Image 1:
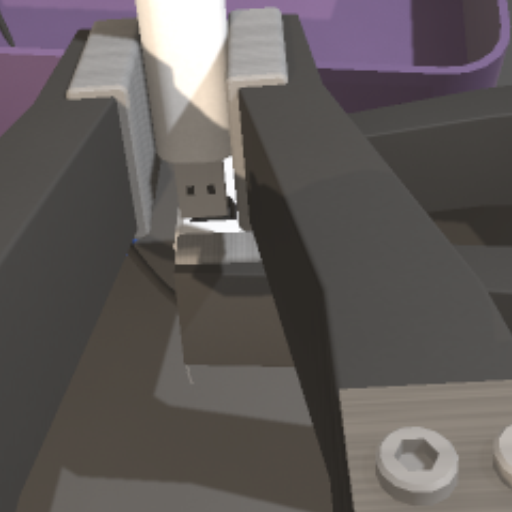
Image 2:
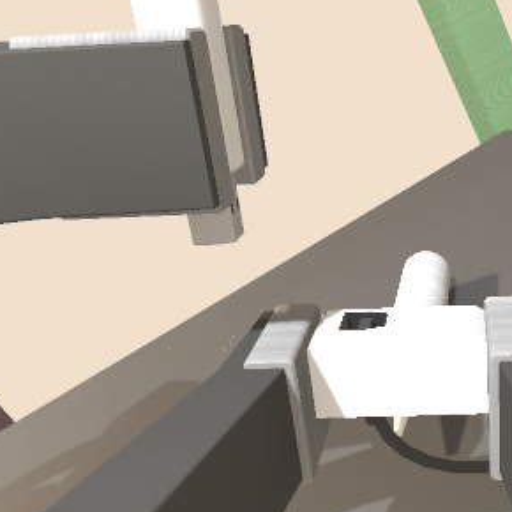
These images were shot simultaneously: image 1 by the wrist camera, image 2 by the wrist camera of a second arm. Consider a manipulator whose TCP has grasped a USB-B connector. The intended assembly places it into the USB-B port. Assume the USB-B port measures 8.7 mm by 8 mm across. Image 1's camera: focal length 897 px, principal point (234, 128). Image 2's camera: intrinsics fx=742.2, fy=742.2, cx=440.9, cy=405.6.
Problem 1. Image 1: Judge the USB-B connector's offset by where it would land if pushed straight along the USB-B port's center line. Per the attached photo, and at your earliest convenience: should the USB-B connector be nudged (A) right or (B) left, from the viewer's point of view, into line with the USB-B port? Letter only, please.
A
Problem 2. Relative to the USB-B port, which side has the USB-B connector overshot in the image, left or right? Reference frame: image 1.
Left
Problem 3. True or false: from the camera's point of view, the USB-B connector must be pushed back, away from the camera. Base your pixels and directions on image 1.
True
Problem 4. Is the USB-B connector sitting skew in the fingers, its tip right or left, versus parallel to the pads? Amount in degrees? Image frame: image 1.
0.0°
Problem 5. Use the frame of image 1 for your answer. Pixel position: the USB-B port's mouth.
(214, 208)
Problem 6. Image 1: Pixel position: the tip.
(204, 206)
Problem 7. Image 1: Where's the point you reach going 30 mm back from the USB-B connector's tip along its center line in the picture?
(186, 49)
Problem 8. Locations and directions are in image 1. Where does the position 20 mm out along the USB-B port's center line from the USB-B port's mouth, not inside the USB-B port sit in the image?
(204, 124)
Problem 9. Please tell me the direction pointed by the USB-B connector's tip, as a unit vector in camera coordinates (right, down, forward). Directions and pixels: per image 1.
[0.08, 0.87, 0.48]
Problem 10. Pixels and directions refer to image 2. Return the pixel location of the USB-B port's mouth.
(364, 320)
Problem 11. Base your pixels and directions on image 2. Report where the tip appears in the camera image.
(220, 239)
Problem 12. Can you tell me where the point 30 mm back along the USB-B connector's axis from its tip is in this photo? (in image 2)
(185, 54)
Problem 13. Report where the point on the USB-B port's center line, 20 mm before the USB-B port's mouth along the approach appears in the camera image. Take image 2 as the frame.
(353, 214)
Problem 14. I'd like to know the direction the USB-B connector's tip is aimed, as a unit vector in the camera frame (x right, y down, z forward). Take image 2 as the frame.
[0.05, 0.88, 0.47]
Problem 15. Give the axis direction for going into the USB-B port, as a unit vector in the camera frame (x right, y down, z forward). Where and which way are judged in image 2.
[0.05, 0.88, 0.47]
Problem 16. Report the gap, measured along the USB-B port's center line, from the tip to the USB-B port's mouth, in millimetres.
16.9 mm
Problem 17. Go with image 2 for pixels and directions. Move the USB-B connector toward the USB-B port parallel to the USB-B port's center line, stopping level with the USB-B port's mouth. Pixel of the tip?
(237, 326)
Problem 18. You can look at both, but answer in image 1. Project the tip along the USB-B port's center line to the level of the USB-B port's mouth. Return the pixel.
(213, 282)
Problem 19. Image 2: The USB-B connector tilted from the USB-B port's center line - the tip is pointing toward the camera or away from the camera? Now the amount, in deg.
0.0°
